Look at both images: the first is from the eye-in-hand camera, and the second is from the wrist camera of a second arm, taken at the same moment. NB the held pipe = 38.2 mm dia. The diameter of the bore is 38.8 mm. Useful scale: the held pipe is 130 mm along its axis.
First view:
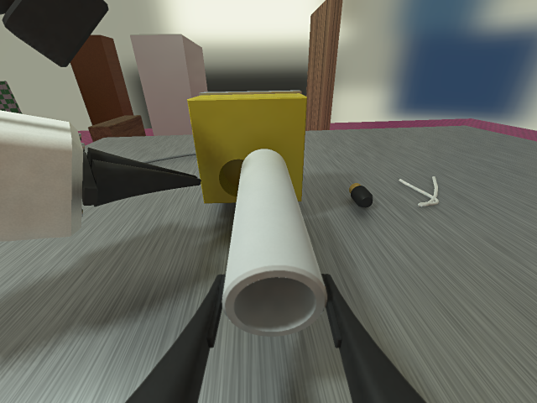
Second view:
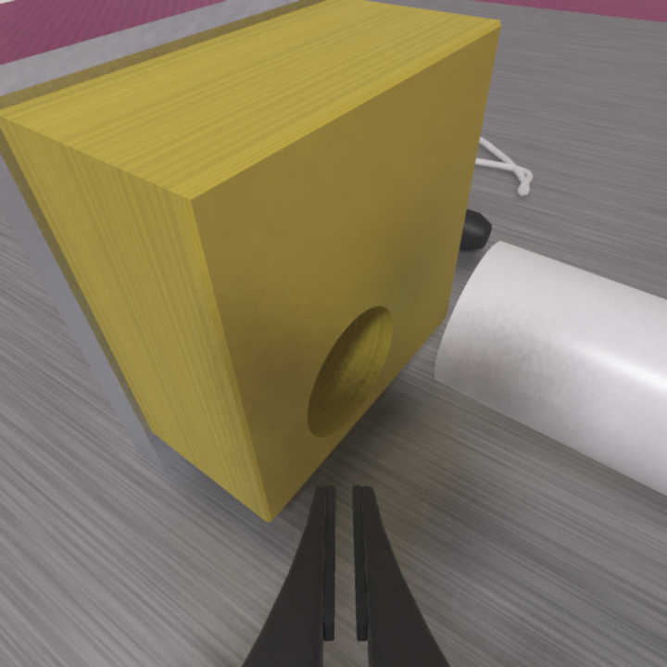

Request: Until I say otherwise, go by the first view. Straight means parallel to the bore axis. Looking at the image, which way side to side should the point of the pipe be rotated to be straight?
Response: Right
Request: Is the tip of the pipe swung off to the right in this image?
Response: No.
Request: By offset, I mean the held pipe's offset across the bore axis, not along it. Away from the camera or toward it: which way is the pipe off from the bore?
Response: toward
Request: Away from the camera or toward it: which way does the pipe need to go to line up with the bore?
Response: away
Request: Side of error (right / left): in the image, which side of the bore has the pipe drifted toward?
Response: Right
